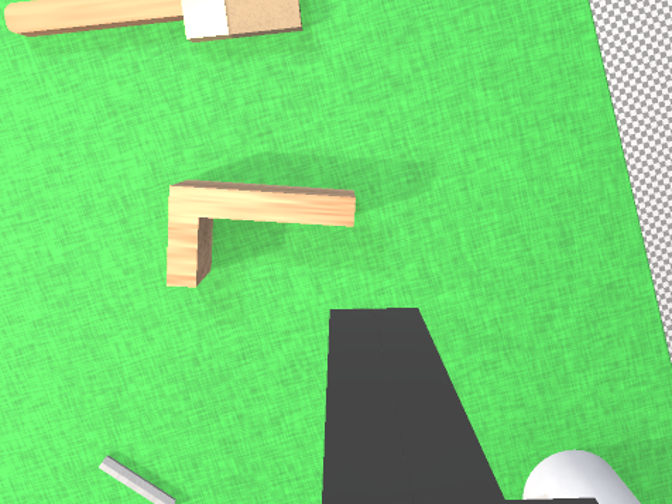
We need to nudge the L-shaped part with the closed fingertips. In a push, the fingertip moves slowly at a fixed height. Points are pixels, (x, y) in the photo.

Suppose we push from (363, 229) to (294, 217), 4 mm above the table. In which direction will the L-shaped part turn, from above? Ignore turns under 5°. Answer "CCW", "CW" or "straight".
straight
